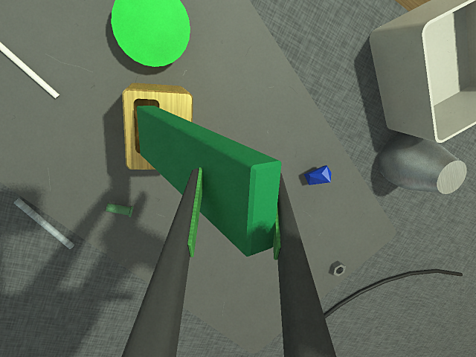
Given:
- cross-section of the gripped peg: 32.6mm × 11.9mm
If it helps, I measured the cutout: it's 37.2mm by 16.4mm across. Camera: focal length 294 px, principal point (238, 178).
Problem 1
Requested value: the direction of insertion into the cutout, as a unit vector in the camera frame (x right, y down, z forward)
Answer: [-0.26, -0.35, 0.90]
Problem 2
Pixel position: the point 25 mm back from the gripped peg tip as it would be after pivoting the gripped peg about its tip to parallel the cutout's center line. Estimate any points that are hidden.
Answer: (146, 139)
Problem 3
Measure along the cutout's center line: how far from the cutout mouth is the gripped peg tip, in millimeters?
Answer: Hard to tell from nearly end-on: roughly 0 to 21 mm. A look from the side would help.
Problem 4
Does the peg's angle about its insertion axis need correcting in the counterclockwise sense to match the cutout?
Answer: No.
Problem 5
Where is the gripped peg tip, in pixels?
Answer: (147, 130)
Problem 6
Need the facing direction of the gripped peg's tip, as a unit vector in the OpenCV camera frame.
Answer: [-0.54, -0.33, 0.78]
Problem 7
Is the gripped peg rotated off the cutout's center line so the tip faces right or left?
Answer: Left
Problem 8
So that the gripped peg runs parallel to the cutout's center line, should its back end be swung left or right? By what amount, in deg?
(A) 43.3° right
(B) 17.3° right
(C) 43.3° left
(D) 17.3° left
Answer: D
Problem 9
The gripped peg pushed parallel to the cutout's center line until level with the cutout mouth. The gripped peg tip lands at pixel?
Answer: (147, 128)
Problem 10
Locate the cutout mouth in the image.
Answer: (147, 127)
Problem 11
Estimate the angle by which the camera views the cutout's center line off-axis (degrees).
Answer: 11.2°
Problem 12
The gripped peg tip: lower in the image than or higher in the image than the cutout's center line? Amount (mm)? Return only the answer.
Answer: Lower, 1 mm
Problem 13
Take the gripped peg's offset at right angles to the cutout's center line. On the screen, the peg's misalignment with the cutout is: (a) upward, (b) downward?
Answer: (b) downward
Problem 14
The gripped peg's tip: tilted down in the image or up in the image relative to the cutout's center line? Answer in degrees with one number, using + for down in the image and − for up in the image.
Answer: -1.4
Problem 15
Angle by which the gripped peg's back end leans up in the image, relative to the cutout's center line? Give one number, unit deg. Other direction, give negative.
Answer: -1.4
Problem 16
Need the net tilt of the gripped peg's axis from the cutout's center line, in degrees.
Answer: 17.3°
